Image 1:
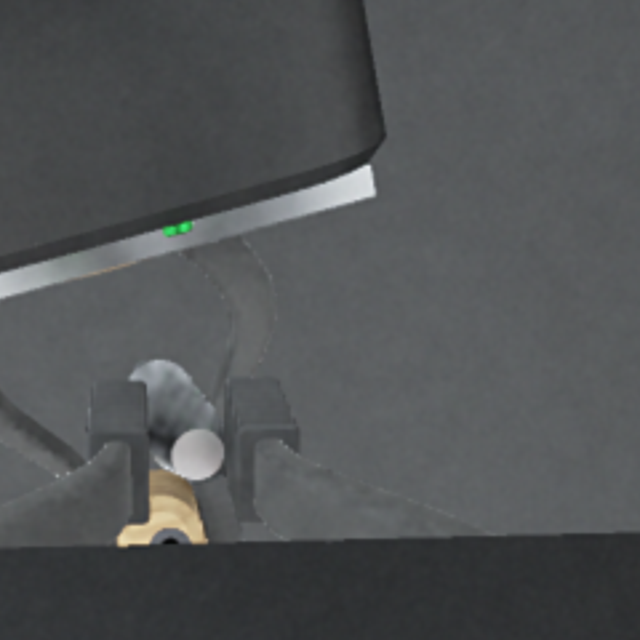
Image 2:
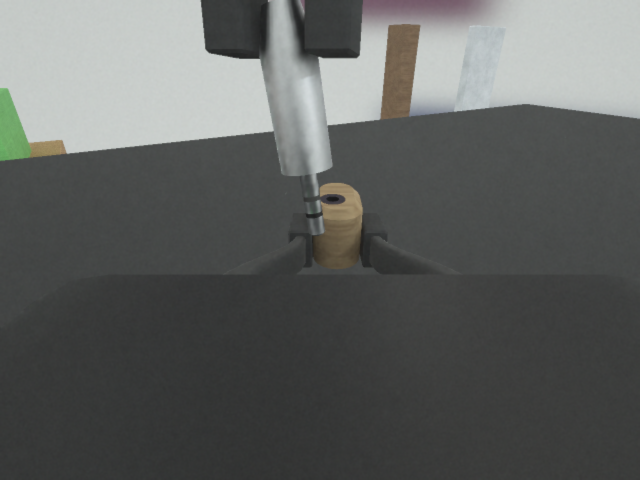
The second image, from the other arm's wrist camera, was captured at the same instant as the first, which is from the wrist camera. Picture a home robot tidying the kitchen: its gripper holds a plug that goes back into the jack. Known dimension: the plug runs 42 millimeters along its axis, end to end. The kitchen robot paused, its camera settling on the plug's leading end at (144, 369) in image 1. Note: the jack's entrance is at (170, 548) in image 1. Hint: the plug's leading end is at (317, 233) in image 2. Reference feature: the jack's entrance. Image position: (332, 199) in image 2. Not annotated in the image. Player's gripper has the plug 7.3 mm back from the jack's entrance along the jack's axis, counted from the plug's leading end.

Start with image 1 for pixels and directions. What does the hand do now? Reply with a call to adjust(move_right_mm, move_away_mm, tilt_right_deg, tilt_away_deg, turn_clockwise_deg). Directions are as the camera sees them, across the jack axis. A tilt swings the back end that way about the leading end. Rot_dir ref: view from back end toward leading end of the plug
adjust(4.4, 33.8, -10, -5, 0)

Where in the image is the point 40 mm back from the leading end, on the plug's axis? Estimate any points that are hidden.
(195, 450)

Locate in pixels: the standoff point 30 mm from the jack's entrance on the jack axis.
(173, 619)

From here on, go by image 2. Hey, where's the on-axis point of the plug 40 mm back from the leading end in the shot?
(282, 16)

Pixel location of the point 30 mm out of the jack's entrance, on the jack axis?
(334, 94)

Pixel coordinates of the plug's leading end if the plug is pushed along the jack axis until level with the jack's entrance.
(317, 262)

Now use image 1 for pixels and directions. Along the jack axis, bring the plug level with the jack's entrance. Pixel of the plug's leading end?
(144, 362)

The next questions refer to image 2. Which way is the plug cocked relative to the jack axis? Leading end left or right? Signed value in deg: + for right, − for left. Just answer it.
8

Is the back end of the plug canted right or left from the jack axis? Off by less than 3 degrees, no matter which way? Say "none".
left
